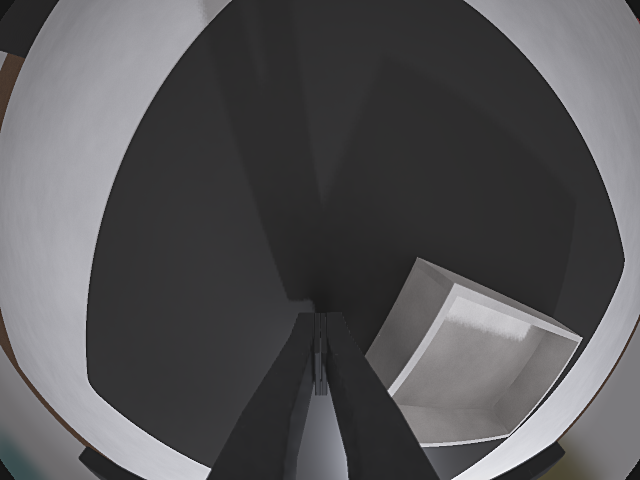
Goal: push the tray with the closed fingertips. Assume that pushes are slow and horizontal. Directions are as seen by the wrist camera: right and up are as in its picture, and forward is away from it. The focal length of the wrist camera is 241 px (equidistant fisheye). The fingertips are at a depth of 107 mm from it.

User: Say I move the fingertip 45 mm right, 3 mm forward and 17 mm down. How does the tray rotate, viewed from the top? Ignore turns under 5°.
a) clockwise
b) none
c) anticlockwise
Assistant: b

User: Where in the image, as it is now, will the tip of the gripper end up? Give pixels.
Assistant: (406, 356)

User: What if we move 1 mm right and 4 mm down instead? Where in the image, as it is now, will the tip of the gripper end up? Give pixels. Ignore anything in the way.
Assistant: (323, 341)
